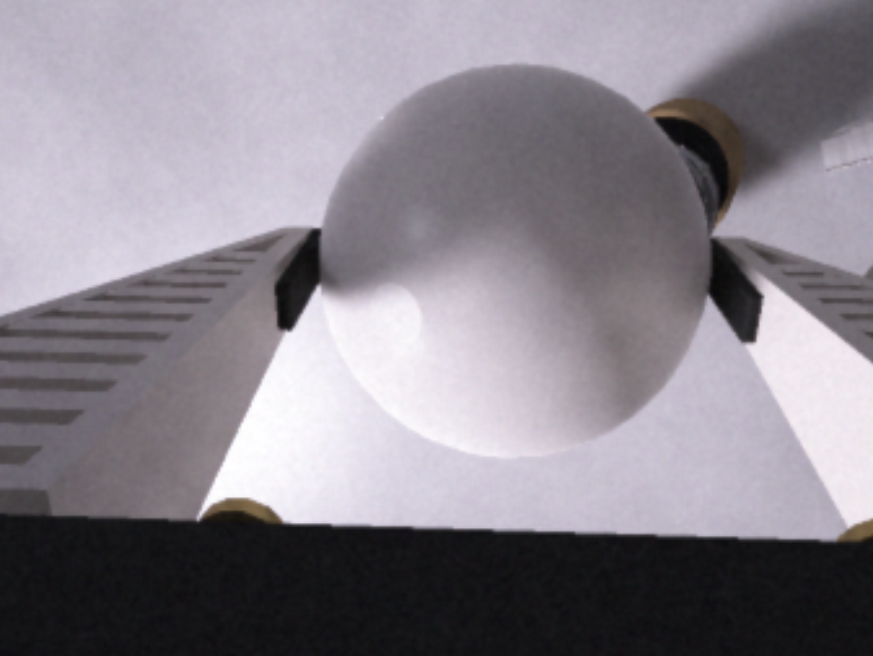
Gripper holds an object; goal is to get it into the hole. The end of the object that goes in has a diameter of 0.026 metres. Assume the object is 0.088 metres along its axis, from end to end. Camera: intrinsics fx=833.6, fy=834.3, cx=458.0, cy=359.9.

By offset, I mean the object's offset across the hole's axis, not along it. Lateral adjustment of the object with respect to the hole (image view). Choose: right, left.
Left

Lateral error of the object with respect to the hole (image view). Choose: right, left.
Right

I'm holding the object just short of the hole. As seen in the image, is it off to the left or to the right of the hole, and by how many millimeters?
To the right, 1.1 mm

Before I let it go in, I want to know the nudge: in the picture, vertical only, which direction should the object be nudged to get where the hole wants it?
Up

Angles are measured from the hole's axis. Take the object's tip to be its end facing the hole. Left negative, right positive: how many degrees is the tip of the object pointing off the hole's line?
13°

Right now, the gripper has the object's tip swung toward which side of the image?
Right
